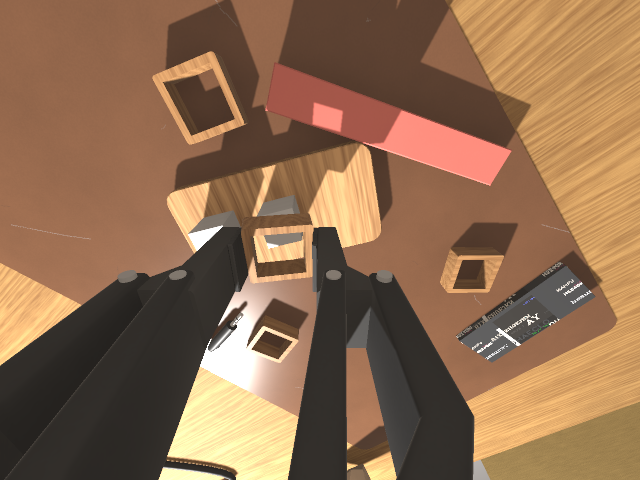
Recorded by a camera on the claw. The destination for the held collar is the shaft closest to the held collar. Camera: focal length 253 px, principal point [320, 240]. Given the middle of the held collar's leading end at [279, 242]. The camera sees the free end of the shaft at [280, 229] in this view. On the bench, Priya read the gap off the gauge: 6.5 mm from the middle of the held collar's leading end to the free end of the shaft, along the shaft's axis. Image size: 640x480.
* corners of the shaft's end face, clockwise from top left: [256, 217], [292, 208], [302, 240], [268, 248]
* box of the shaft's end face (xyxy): [256, 208, 302, 248]
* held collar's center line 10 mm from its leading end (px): [280, 254]
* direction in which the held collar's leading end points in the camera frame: [-0.17, -0.56, 0.81]
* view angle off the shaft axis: 25.9 deg
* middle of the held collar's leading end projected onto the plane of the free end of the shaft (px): [280, 236]

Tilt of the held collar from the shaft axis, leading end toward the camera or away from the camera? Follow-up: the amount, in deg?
toward, 4.9 deg

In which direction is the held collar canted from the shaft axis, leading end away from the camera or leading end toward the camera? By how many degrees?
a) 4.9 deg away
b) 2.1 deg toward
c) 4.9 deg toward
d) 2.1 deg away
c

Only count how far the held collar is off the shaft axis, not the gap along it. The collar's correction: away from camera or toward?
Toward the camera.

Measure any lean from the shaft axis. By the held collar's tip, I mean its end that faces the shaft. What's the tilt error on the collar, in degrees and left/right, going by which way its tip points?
9.3° left

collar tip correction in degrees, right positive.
9.3

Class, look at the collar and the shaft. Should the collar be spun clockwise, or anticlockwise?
anticlockwise

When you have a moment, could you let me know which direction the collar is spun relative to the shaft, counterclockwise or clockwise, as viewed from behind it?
Clockwise
